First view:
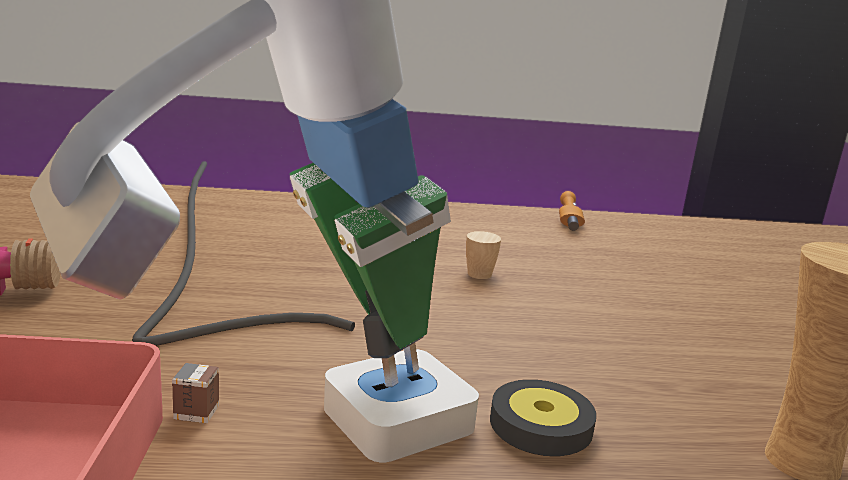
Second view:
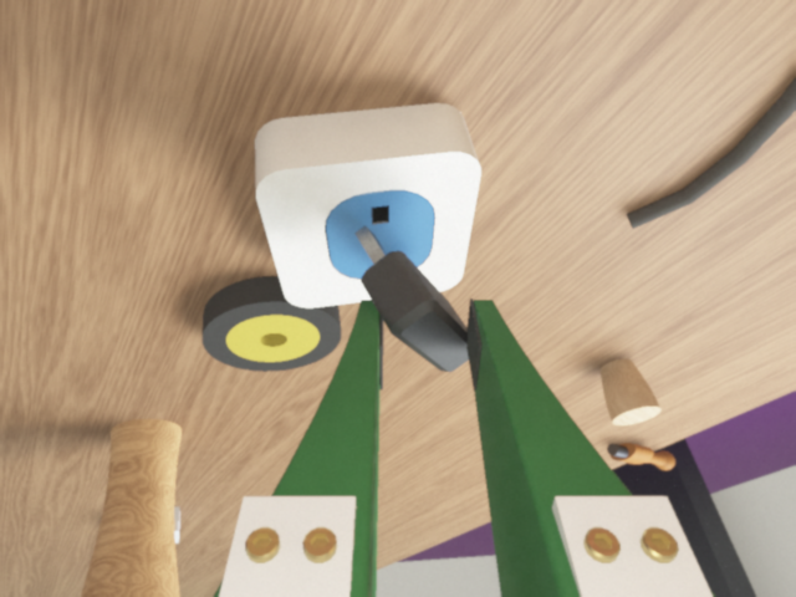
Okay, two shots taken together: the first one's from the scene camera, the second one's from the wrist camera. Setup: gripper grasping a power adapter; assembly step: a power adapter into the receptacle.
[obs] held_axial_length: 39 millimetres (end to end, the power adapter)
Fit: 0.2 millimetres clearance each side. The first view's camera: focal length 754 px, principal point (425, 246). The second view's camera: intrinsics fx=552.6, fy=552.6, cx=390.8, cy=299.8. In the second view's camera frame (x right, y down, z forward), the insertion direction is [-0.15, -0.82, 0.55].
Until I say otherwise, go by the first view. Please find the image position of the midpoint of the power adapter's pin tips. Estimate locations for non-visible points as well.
(403, 378)
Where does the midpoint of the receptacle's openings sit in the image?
(397, 382)
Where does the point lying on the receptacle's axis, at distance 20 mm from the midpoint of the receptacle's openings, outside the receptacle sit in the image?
(400, 348)
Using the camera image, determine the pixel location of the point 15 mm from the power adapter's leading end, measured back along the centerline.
(399, 351)
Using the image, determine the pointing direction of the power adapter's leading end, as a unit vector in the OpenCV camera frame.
[0.14, 0.98, 0.13]
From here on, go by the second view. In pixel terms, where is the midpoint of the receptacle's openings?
(381, 239)
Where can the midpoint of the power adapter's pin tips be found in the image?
(380, 249)
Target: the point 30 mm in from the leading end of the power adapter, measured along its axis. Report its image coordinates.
(426, 320)
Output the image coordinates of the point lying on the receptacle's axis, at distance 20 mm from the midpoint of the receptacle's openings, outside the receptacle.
(390, 292)
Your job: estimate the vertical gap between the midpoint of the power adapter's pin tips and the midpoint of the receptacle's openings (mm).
2 mm
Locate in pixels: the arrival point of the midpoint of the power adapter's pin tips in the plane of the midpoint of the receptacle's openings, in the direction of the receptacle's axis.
(380, 245)
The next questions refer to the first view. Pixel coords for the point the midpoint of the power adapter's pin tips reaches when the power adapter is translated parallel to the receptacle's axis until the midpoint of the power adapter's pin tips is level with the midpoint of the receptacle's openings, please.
(402, 381)
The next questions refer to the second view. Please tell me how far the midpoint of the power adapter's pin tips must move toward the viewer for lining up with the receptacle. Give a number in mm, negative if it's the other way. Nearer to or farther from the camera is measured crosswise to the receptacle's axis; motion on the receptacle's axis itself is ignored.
3
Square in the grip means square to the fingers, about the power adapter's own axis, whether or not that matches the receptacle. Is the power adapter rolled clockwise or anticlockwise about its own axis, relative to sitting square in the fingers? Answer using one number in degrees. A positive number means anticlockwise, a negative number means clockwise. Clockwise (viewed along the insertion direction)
28
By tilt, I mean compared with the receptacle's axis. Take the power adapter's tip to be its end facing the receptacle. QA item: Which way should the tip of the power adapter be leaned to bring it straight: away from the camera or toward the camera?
The tip should be leaned 2° toward the camera.
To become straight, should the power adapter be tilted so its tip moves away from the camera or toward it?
It should be tilted so its tip moves toward the camera.
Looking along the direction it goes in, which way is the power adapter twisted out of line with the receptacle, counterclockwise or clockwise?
It's twisted 27° counterclockwise out of line.
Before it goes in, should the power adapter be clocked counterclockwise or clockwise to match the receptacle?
clockwise
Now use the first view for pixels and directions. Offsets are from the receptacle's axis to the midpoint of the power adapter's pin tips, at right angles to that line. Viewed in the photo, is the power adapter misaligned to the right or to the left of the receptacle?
Right
